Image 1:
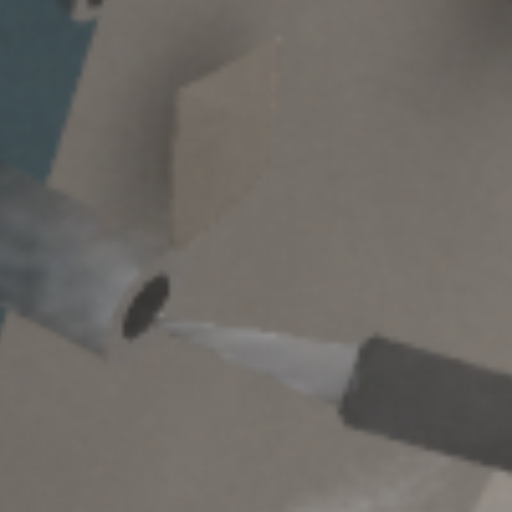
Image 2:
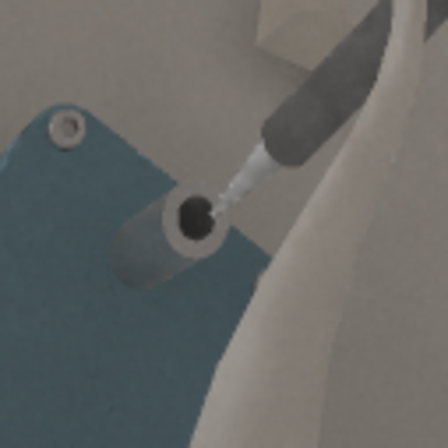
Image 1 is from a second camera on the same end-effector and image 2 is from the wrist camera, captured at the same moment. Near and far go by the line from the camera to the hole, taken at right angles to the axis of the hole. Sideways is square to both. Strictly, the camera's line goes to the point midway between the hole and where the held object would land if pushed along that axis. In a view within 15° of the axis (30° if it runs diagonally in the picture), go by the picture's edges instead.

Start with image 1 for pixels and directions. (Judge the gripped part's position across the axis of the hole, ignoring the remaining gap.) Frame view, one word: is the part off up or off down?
down
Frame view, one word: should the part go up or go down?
up
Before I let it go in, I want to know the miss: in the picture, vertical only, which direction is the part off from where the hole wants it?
Down
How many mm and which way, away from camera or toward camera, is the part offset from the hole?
3 mm away from the camera.
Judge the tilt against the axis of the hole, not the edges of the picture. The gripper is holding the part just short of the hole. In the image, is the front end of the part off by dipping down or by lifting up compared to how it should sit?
down
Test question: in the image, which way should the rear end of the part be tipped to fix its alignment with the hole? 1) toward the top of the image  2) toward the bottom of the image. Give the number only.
2
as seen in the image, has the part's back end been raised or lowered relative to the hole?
it's been raised.
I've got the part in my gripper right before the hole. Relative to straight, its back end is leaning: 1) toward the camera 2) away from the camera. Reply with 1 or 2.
2
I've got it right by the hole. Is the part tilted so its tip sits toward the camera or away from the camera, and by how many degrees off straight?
Tip toward the camera, 15°
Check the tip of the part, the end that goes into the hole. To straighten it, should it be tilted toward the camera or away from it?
Away from it
